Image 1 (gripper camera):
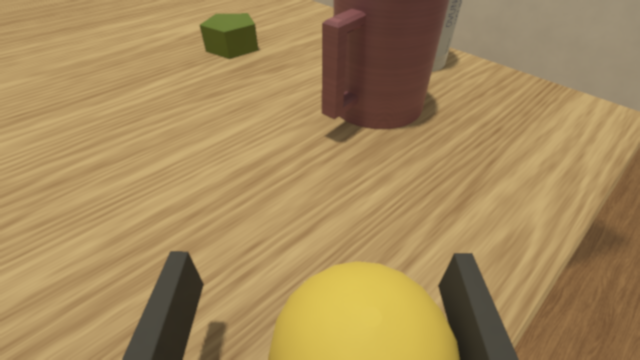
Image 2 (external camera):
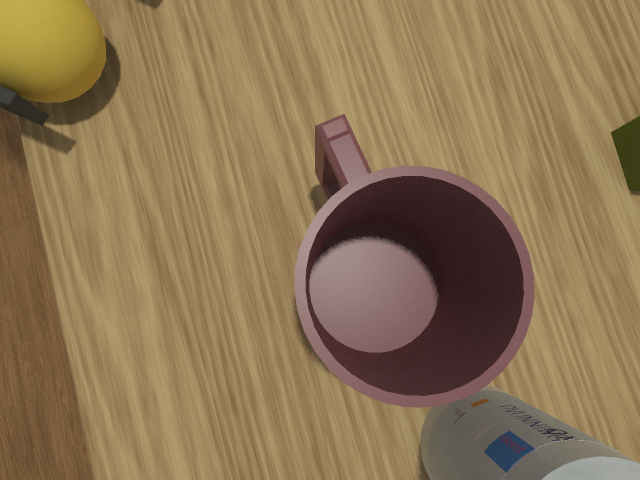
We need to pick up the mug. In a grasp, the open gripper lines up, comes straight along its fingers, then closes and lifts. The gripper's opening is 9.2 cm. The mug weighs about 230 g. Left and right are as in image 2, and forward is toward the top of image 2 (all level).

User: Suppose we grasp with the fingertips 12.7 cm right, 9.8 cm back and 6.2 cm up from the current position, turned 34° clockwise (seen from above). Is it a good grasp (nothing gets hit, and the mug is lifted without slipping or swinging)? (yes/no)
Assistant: no
